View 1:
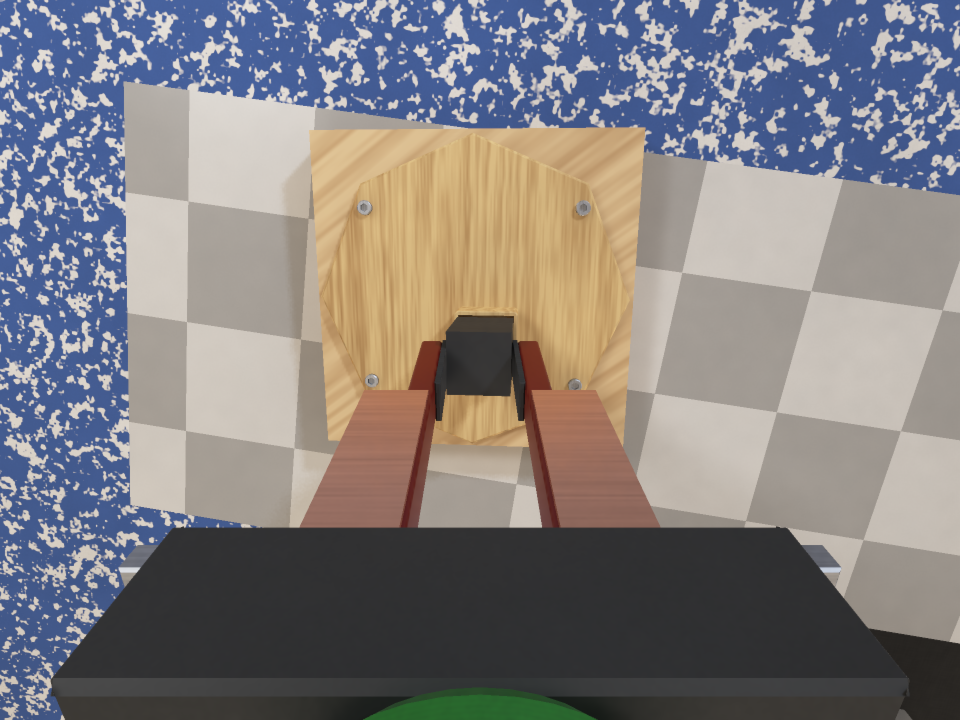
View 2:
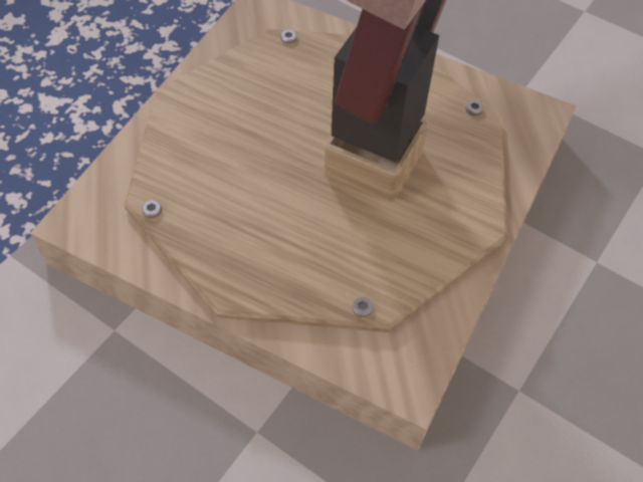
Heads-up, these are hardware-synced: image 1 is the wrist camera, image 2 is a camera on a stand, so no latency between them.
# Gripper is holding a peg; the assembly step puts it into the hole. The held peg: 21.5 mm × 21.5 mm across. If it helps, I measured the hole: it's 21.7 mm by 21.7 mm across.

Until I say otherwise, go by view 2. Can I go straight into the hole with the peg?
Yes. It's lined up and straight, so guide it straight in.
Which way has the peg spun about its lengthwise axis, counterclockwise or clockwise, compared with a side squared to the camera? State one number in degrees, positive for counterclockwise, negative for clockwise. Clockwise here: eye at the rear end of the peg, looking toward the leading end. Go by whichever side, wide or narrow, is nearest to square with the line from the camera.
-20
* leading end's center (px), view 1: (485, 344)
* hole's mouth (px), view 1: (485, 342)
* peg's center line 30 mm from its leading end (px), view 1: (478, 362)
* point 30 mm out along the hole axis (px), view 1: (480, 360)
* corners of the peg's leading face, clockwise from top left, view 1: (457, 316), (513, 317), (512, 372), (457, 371)
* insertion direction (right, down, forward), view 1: [0.07, -0.23, 0.97]
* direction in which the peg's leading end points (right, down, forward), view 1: [0.08, -0.23, 0.97]
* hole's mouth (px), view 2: (377, 132)
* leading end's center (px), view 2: (378, 125)
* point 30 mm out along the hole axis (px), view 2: (385, 61)
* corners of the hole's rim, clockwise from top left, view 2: (360, 97), (423, 122), (394, 170), (329, 143)
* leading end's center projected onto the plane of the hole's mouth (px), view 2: (377, 133)
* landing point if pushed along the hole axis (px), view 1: (485, 343)
